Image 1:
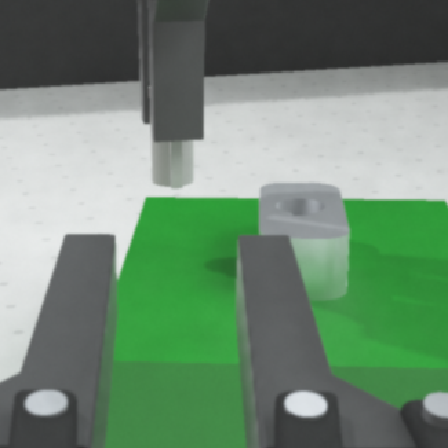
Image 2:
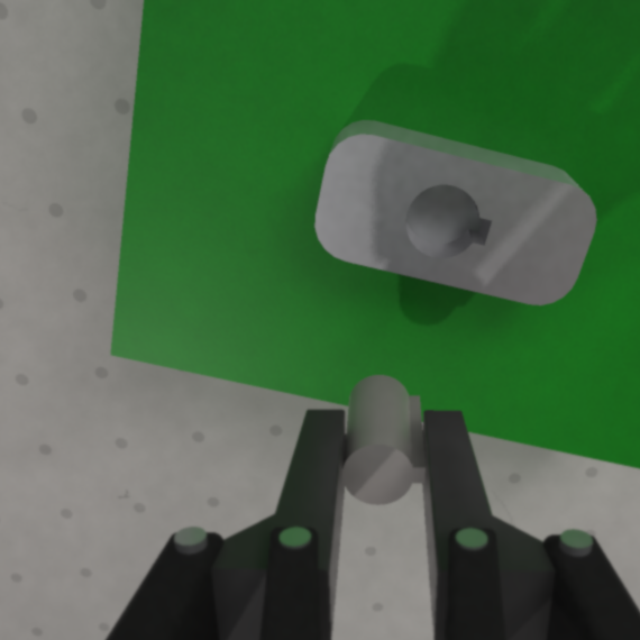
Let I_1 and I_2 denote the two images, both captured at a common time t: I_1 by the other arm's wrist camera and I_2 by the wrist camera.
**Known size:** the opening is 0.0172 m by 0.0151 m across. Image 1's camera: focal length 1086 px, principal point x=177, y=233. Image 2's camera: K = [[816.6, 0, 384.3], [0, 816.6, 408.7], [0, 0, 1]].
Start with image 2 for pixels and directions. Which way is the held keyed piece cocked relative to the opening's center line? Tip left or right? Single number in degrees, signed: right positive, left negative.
0
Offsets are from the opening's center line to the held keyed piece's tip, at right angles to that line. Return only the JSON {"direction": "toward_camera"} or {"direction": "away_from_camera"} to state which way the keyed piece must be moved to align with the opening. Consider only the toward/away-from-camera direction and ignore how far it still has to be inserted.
{"direction": "toward_camera"}
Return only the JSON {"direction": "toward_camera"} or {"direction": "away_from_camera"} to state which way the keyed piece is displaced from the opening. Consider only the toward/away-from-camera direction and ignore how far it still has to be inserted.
{"direction": "away_from_camera"}
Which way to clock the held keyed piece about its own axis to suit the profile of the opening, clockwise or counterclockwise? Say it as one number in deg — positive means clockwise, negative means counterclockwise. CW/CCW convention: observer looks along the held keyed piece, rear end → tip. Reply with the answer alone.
+13
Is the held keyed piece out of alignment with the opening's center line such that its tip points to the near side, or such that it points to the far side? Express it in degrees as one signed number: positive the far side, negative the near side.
0
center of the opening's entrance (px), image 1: x=300, y=205
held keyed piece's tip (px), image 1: x=172, y=180
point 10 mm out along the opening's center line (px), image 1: x=301, y=174
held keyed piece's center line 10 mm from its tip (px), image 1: x=172, y=149
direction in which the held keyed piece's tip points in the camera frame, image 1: [0.01, 0.94, 0.33]
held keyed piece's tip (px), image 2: x=379, y=402
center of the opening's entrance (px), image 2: x=442, y=222
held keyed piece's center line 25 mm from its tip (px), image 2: x=378, y=462
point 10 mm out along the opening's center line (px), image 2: x=445, y=235
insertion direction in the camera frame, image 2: [0.00, -0.46, 0.89]
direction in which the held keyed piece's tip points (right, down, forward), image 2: [0.00, -0.46, 0.89]
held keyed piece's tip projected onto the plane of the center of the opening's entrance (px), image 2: x=379, y=389
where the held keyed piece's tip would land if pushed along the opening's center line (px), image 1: x=173, y=200
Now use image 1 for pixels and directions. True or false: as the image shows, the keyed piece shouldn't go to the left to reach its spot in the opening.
True
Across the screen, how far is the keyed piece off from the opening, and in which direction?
39.8 mm to the left
